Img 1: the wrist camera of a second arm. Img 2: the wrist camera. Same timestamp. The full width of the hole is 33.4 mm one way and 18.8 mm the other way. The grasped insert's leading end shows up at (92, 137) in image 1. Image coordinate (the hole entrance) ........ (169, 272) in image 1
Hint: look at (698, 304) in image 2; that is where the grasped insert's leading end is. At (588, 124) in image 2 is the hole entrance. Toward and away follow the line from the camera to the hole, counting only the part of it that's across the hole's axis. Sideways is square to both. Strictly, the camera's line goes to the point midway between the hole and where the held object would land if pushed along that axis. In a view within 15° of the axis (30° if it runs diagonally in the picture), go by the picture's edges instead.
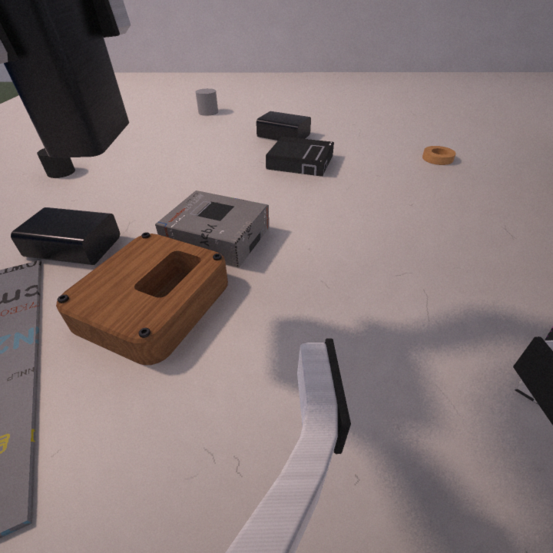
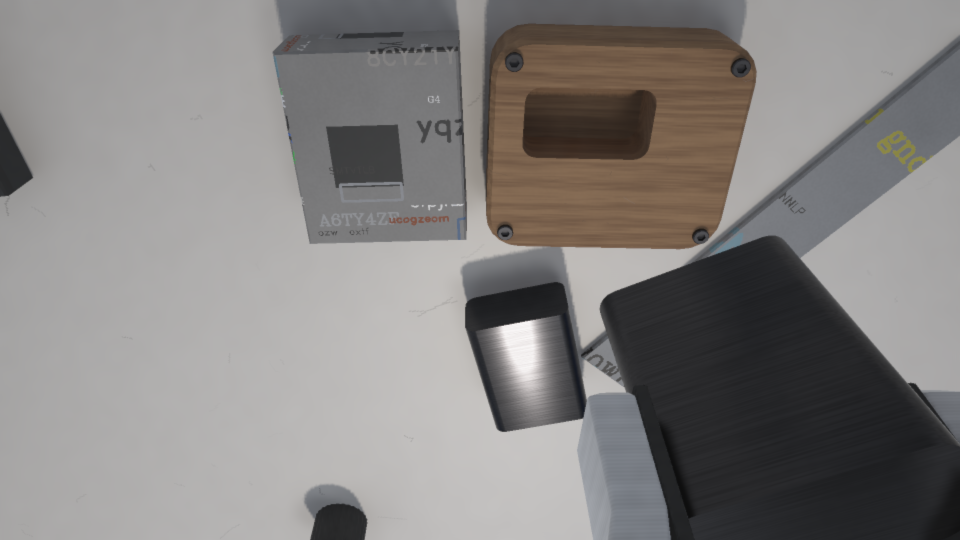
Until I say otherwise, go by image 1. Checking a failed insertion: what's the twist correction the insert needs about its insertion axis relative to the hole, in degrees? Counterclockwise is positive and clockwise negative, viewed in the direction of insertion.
-25.0°

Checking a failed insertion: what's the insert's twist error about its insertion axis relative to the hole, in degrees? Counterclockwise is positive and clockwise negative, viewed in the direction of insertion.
25.0°

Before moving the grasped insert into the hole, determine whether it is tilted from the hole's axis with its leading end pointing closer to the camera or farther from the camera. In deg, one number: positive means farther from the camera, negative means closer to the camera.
1.2

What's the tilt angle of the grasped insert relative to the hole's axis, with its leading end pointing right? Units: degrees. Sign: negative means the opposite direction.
1.6

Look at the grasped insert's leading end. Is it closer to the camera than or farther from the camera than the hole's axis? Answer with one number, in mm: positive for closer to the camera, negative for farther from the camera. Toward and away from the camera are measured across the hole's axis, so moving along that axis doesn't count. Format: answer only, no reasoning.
1

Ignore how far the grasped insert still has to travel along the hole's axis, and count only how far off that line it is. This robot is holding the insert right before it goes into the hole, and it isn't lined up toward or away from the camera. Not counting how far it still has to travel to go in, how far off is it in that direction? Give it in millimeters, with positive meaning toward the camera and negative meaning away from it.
+1 mm

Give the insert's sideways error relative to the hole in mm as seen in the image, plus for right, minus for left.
-13 mm

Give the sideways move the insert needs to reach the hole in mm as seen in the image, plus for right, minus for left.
+13 mm

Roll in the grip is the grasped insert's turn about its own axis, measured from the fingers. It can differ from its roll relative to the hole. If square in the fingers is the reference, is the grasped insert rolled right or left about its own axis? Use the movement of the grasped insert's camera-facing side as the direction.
right

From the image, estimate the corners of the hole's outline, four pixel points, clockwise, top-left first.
(130, 288), (174, 249), (203, 258), (162, 299)

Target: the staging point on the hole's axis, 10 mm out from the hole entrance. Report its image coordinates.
(164, 256)

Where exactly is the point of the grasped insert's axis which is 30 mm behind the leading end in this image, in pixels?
(53, 35)

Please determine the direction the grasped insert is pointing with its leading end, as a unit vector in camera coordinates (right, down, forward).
[0.03, 0.73, 0.68]

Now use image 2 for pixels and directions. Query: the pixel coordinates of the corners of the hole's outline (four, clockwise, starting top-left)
(525, 87), (659, 90), (647, 160), (521, 157)

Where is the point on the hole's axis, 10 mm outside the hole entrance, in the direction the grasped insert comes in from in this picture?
(594, 139)

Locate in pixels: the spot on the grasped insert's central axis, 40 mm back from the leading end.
(802, 492)

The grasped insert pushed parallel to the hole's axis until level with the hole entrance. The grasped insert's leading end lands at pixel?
(624, 153)

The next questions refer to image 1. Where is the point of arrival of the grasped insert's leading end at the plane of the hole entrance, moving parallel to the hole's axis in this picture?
(142, 281)
